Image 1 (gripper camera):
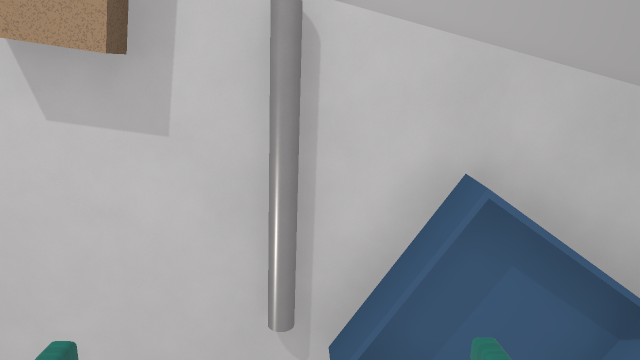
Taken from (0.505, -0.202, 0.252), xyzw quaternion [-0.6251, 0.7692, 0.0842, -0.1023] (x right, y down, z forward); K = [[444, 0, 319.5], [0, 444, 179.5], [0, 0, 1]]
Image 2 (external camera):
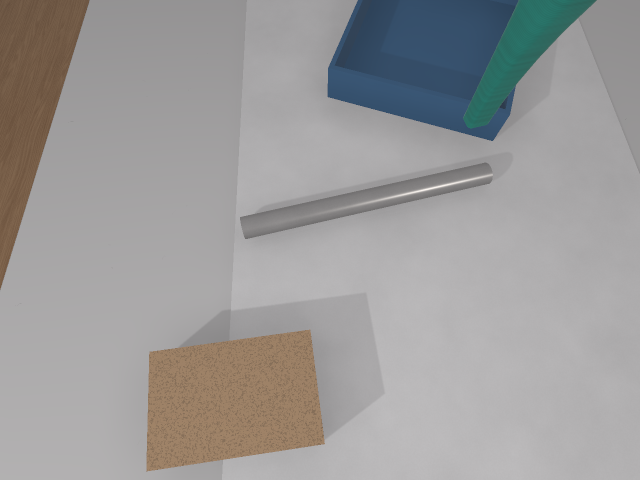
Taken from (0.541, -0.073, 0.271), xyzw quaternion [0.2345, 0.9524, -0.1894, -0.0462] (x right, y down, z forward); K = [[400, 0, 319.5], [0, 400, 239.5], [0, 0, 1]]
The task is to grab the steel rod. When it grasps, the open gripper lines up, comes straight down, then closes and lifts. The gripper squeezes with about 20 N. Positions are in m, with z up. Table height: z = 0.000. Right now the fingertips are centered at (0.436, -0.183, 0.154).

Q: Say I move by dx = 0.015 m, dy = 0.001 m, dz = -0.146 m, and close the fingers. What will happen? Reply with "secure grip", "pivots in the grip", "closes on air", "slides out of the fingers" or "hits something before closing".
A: secure grip
